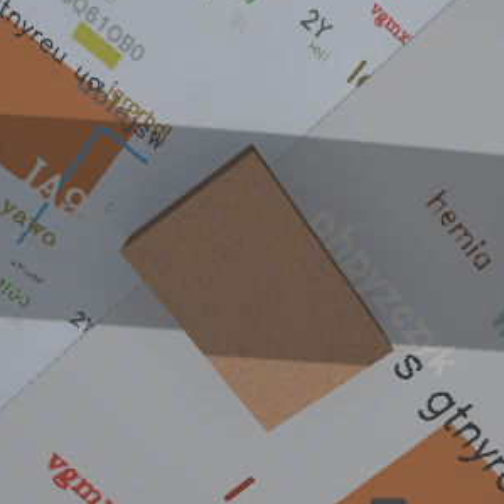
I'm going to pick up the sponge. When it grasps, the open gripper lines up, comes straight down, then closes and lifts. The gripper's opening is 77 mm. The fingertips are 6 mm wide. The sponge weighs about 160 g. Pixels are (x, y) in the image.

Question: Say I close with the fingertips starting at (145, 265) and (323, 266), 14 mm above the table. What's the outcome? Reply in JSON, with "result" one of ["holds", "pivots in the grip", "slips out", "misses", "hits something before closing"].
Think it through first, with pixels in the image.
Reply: Way in: a finger hits the sponge at (329, 266).
Answer: {"result": "hits something before closing"}
